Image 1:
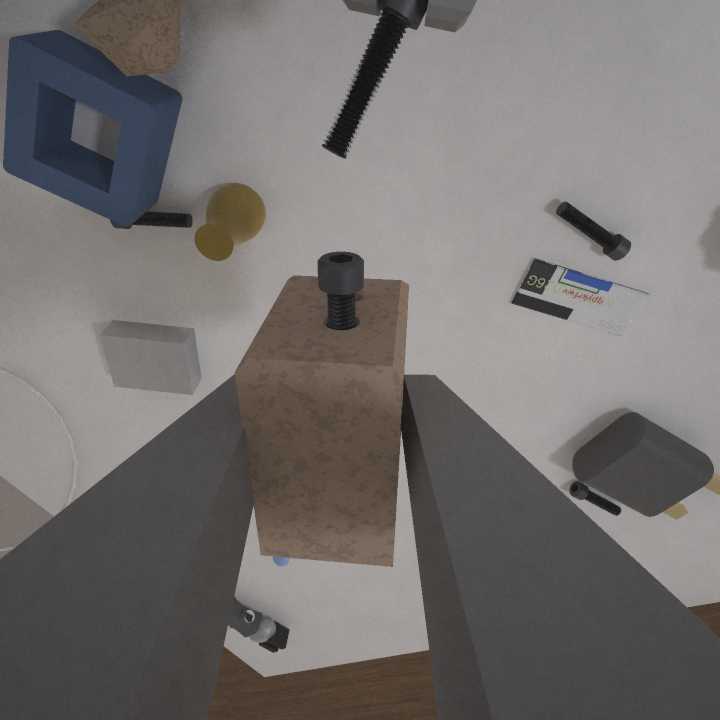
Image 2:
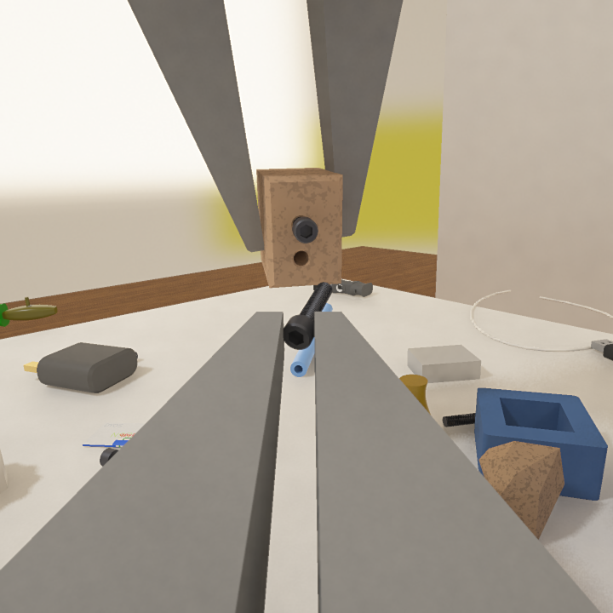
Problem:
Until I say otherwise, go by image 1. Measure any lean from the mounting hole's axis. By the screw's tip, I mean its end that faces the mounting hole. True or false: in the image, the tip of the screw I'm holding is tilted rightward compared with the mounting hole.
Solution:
False
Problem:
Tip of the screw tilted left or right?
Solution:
Left
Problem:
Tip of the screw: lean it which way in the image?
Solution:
Right
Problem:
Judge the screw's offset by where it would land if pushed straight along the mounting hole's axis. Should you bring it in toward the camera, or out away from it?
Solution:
In toward the camera
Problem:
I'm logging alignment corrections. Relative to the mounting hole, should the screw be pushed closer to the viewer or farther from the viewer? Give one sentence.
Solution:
It should be pushed closer to the viewer.
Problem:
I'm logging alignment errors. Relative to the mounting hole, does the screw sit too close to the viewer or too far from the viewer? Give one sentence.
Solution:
It sits too far from the viewer.
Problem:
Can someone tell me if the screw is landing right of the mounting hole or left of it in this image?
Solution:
It's landing left of it.
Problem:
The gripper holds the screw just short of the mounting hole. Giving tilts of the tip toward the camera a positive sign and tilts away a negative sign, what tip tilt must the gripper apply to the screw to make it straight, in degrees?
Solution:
-5.2°
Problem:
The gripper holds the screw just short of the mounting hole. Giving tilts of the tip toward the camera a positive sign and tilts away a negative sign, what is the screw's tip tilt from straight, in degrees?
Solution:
+5.2°
